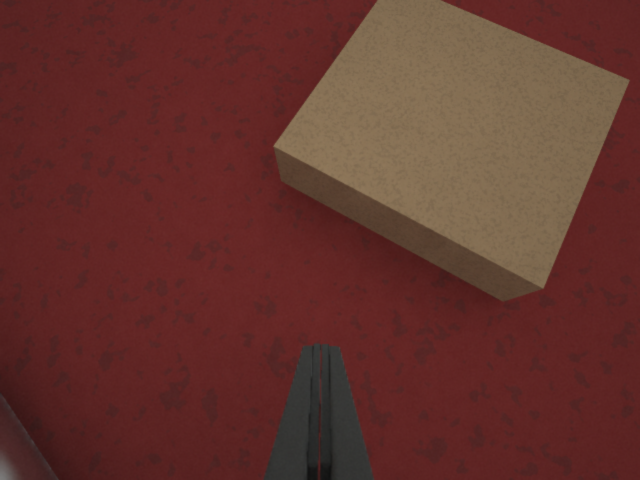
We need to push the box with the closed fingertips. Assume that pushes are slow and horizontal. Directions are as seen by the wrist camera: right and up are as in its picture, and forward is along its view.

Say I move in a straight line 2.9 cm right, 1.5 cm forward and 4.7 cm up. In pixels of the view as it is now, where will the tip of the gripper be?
(423, 169)

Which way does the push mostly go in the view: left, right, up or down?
up

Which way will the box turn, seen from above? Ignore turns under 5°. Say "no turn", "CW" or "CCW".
no turn
